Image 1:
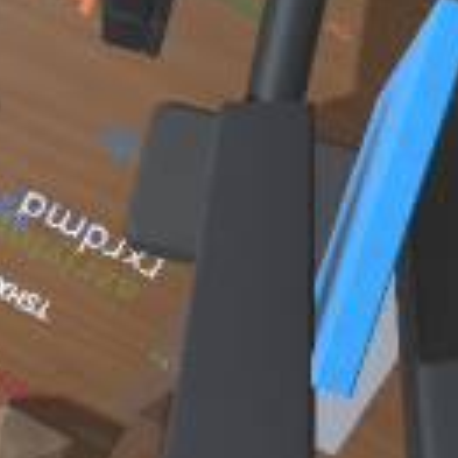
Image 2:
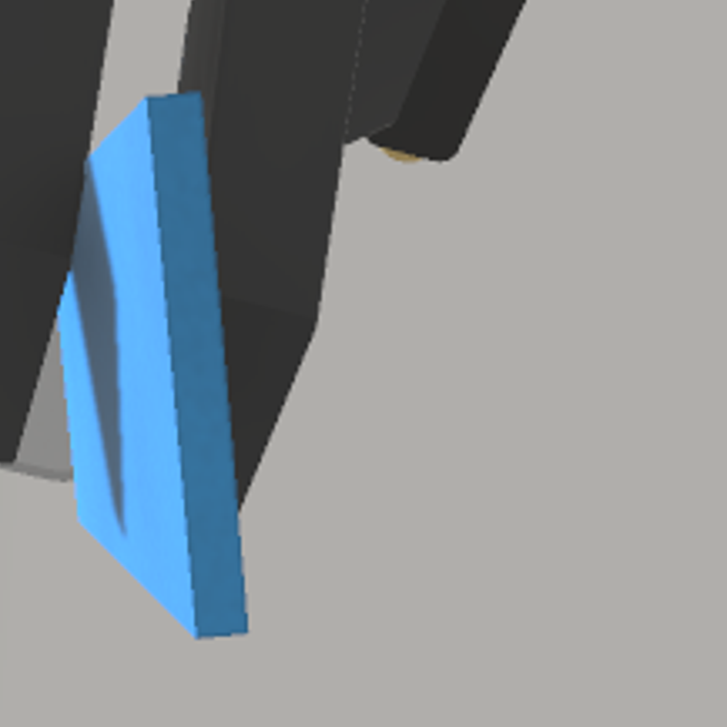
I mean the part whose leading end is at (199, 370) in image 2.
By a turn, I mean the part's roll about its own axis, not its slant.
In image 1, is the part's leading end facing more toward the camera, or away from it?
Away
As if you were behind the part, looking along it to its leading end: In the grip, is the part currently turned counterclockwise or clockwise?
Clockwise
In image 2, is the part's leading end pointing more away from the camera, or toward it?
Toward
